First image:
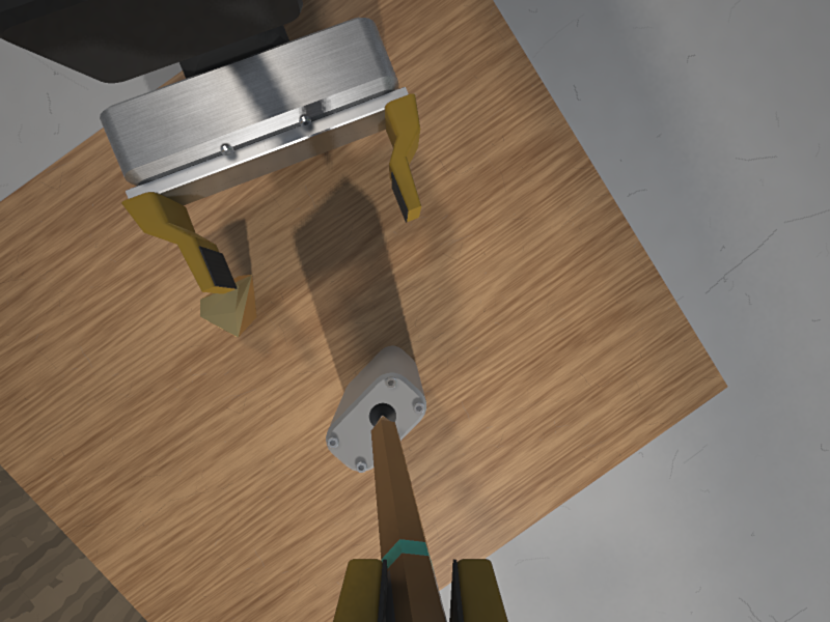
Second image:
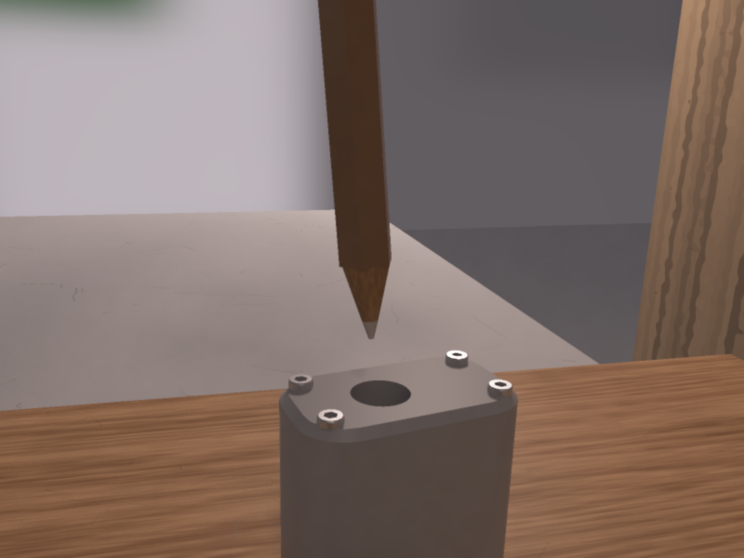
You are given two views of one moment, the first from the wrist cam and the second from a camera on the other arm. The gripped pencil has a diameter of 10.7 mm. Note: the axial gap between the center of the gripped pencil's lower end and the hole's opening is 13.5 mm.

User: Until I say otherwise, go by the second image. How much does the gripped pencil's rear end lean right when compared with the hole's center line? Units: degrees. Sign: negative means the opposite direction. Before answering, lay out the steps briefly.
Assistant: Leading end at (371, 338)
50 mm back along its center line: (351, 64)
If it were straight, that would be at (378, 63)
The difference has a component of 27.1 px left
At about 5.81 px/mm, that's 27.1 / 5.81 = 4.7 mm
Its rear end leans asin(4.7 / 50) = 5° that way, so its leading end points right
So: -5
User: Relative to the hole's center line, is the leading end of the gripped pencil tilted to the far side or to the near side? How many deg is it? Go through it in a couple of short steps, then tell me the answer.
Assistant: If it were straight, the gripped pencil would be seen about 69° from end-on
It's seen about 71° from end-on
Its rear end leans 71 - 69 = 2° to the far side, so its leading end points to the near side
So: Near side, 2 degrees
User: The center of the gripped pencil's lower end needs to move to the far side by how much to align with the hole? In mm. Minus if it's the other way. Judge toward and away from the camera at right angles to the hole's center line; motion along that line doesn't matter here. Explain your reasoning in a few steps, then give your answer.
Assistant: The second image: leading end at (371, 338), hole at (380, 392)
The first image: leading end at (382, 417), hole at (382, 416)
Let g be the gap along the axis, d the offset away from the second image's camera, and s the offset to the right in the second image
s ≈ -2.2 mm
In the second image it looks 10.2 mm out along the axis: 0.9 g + 0.43 d = 10.2
In the first image it looks 0.3 mm out along the axis: 0.38 g + 0.83 d + 0.4 s = 0.3
Solving: g = 13.6 mm, d = -4.8 mm
So: +4.8
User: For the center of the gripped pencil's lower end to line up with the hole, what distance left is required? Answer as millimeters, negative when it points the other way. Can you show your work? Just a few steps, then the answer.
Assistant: Leading end at (371, 338), hole at (380, 392)
Gap along the axis ≈ 13.5 mm
Pushed straight in, it lands at (369, 402)
Its miss has a component of 10.8 px left
Scale that way ≈ 5.01 px/mm
Offset = 10.8 / 5.01 = 2.2 mm
So: -2.2
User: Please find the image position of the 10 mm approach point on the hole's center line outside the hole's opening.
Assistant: (382, 346)
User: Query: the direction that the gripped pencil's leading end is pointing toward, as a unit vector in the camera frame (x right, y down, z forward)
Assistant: [0.07, 0.97, 0.24]
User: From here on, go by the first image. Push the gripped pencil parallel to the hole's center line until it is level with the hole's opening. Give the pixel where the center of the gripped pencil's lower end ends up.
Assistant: (383, 405)
